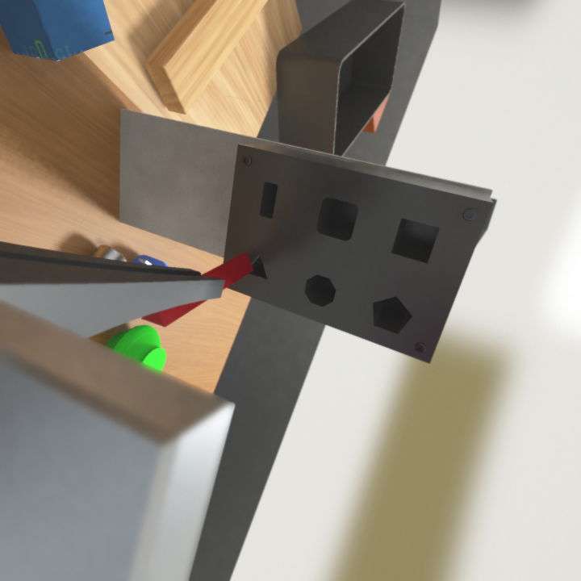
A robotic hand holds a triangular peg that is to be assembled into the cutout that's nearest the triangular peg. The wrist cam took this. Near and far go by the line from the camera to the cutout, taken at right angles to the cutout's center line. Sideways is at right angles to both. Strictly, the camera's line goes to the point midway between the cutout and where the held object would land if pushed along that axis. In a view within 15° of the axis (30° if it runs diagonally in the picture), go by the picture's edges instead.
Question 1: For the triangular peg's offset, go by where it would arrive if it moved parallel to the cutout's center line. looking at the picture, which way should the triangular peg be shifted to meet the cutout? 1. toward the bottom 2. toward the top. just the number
1
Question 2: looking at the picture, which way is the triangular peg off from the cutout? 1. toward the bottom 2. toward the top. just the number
2
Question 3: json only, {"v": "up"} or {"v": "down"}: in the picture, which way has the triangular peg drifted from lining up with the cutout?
{"v": "up"}
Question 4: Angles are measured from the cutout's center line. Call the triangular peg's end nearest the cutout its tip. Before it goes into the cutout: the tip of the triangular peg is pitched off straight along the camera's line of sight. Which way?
Away from the lens
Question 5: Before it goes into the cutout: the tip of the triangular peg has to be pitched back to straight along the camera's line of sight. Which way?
Toward the lens
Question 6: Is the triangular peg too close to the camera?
No.
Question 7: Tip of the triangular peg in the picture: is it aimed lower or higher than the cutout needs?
higher
